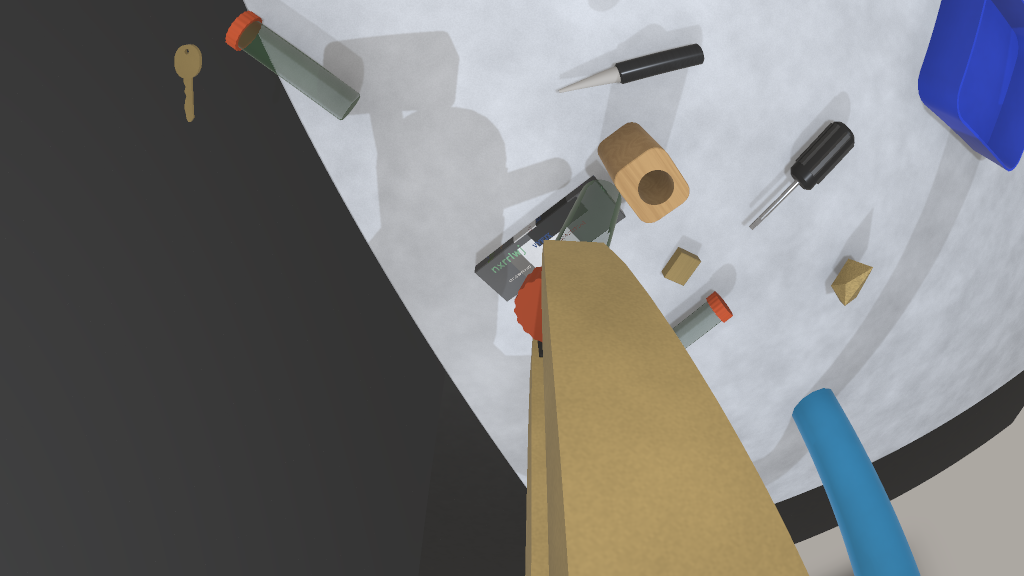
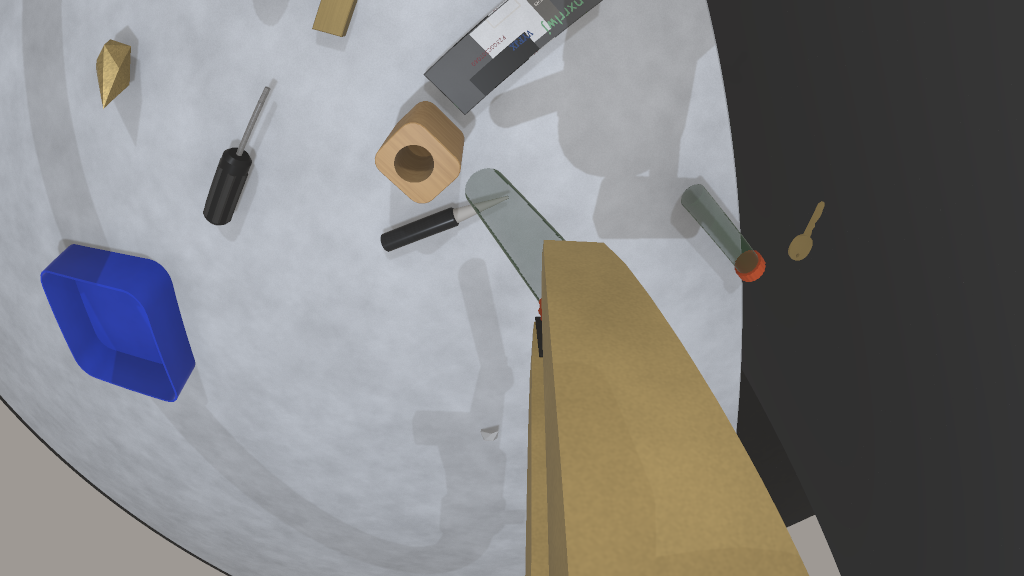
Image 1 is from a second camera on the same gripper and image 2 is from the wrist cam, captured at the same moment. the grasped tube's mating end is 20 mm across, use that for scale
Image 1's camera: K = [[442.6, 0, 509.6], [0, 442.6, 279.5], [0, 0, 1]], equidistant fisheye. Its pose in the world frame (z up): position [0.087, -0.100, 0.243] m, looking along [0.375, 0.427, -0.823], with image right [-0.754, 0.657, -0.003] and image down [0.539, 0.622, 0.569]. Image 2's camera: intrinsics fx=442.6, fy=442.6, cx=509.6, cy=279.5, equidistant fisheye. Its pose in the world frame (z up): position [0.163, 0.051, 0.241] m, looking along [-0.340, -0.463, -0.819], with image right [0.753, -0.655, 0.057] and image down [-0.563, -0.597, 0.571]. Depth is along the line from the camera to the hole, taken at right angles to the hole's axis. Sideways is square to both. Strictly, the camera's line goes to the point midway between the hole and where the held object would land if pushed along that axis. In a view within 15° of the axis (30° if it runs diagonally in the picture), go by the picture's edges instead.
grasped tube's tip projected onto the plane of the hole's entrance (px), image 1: (592, 178)
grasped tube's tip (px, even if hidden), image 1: (600, 198)
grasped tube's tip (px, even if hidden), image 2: (485, 187)
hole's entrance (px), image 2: (413, 164)
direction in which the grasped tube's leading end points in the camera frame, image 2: [-0.37, -0.56, 0.74]
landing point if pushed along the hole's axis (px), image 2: (484, 168)
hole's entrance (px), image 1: (656, 187)
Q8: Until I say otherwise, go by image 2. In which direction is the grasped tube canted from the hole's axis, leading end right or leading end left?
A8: left
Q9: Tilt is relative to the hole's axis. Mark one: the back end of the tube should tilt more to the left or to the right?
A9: left
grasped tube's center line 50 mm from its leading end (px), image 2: (528, 240)
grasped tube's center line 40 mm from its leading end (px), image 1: (586, 234)
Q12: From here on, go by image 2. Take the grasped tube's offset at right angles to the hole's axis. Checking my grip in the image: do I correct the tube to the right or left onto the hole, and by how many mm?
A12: Left, 36.1 mm
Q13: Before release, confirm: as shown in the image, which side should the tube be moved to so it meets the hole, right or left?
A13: Left
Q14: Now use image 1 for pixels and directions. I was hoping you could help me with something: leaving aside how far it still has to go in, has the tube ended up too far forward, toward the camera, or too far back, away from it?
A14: forward
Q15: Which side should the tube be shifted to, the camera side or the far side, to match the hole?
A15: The far side, 23.9 mm.
